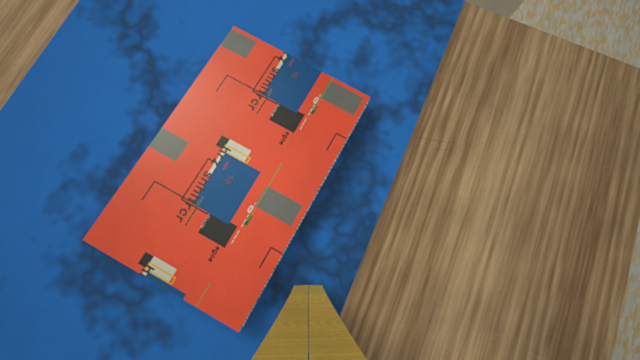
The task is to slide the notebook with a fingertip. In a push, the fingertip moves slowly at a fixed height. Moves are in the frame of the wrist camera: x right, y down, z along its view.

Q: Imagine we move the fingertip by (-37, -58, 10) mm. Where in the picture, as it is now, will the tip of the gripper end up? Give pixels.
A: (240, 186)

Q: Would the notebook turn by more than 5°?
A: Yes
